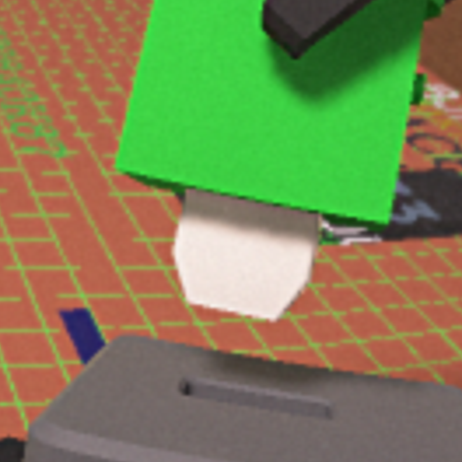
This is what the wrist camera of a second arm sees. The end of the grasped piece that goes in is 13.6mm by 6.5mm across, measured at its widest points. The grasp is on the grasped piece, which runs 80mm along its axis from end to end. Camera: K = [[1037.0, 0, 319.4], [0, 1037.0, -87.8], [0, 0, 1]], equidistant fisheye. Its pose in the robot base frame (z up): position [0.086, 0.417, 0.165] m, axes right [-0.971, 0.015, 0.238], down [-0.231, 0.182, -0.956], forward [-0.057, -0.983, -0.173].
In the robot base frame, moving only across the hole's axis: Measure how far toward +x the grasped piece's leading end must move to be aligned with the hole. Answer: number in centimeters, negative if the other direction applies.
-0.38
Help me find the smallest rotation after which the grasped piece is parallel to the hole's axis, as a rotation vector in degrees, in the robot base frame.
[-7, 2, 1]
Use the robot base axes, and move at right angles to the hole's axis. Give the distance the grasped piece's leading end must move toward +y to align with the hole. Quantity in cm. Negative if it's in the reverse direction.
+0.02
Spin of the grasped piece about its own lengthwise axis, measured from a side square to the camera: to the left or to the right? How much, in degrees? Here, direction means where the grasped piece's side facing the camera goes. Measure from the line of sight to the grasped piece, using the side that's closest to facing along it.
Left, 5°
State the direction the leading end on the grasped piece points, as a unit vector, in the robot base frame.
[-0.01, 0.50, -0.86]
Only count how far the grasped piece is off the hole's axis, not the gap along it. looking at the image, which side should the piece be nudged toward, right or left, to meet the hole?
right
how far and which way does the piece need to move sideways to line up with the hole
3.8 mm right
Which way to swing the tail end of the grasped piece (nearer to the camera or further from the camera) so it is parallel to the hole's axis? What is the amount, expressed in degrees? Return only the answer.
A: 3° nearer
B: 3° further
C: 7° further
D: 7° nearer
D
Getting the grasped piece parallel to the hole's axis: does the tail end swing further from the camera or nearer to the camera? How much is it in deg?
Nearer, 7°
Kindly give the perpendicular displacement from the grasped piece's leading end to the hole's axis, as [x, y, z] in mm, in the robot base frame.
[-3.8, 0.2, 0.3]
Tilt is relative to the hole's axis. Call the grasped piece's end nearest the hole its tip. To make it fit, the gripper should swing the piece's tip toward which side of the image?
Right
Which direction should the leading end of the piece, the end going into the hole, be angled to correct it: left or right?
right
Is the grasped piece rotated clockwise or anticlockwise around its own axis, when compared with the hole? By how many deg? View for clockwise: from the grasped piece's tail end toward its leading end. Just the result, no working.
Clockwise, 4°
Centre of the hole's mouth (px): x=258, y=397
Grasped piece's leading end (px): x=233, y=311
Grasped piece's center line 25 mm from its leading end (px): x=283, y=70
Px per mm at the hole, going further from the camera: 2.4
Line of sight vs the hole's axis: 76°
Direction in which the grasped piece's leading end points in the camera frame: [-0.19, 0.92, -0.34]
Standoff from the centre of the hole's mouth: 0.84 cm
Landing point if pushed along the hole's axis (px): x=220, y=391
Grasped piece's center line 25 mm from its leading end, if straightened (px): x=276, y=64
